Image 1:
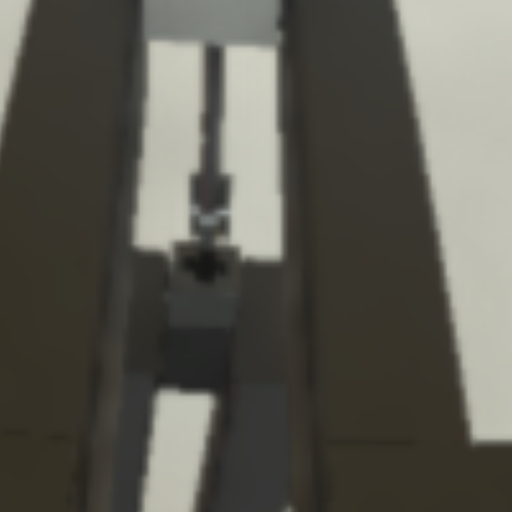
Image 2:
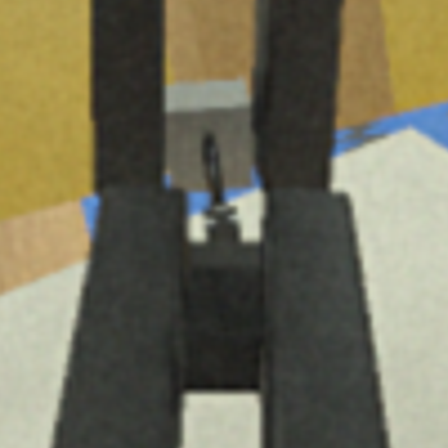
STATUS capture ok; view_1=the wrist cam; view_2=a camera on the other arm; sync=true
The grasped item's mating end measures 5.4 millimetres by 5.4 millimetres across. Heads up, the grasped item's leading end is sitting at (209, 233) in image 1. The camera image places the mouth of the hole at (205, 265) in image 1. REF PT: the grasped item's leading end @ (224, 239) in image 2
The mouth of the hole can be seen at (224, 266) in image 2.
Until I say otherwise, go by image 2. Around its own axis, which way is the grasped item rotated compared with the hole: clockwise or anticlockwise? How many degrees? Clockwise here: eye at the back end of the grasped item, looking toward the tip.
Unclear from this view: somewhere between 30.0 deg clockwise and 3.0 deg anticlockwise. I'd look again from closer, or from another side.
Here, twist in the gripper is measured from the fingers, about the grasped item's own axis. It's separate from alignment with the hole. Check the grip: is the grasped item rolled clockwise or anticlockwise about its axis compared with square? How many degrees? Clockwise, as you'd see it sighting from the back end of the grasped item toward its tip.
Can't tell exactly from this view: somewhere between 15.0 deg clockwise and 18.0 deg anticlockwise. A closer look or another angle would help.
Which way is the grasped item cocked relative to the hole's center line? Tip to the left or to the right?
Right
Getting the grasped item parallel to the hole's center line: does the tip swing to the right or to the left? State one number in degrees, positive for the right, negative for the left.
-4.7
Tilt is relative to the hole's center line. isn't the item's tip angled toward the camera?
yes
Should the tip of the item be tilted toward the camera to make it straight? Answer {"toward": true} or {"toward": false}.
{"toward": false}
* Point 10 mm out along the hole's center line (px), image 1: (213, 215)
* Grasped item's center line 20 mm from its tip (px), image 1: (212, 112)
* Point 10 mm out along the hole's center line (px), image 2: (225, 230)
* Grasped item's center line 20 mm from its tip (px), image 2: (215, 185)
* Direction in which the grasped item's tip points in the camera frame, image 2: [0.04, 0.46, -0.89]
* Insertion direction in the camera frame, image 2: [-0.04, 0.54, -0.84]
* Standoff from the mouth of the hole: 6.9 mm
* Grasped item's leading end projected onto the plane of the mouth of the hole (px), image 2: (223, 264)
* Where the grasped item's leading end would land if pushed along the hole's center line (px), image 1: (204, 267)
